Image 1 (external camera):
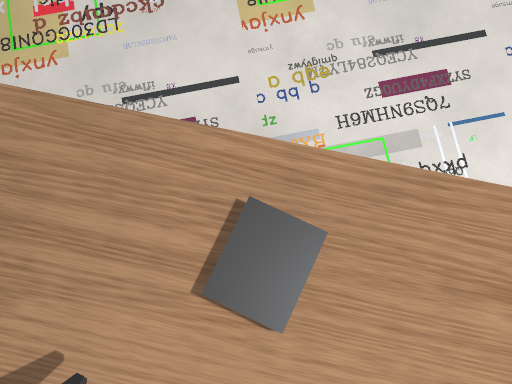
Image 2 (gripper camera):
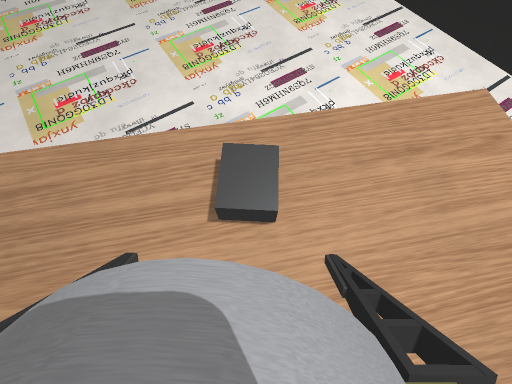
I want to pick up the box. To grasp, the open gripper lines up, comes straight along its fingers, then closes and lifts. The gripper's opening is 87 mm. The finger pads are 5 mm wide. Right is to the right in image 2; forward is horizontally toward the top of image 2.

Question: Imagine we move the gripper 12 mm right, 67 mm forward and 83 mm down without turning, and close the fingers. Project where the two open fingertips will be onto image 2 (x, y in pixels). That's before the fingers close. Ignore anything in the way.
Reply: [205, 198] and [304, 199]

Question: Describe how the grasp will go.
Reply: It's held firmly, and lifts cleanly.

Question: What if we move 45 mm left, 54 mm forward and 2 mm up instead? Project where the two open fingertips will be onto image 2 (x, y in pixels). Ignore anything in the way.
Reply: [74, 156] and [232, 158]

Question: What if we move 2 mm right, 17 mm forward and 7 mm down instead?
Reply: [154, 227] and [320, 228]

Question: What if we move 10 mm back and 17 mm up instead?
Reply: [115, 272] and [338, 274]

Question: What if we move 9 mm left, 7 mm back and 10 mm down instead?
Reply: [125, 275] and [301, 276]
